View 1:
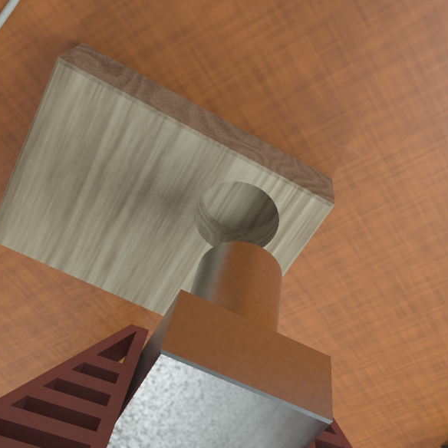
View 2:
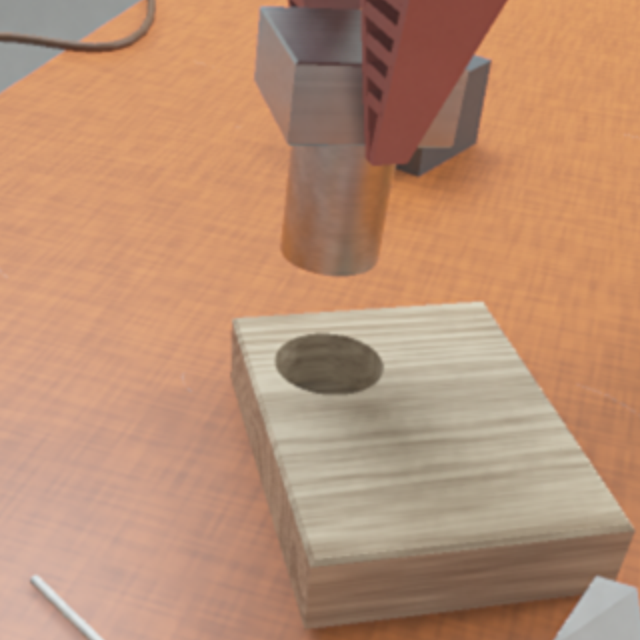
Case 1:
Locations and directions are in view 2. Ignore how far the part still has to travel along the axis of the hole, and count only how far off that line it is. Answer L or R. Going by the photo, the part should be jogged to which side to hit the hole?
R
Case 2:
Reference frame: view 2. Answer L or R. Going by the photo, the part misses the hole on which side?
L
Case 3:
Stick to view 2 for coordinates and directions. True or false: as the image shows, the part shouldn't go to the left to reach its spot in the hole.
True
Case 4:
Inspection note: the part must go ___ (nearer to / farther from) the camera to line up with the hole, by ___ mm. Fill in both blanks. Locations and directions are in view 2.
Nearer to, 3.3 mm
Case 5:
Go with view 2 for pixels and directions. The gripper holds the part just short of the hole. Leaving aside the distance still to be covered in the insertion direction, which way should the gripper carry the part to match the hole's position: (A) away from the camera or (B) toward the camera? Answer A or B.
B
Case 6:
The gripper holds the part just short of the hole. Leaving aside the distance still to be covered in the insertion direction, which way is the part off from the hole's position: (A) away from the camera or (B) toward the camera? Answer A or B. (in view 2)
A
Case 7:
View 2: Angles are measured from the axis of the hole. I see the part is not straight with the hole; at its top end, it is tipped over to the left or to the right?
It is tipped to the right.
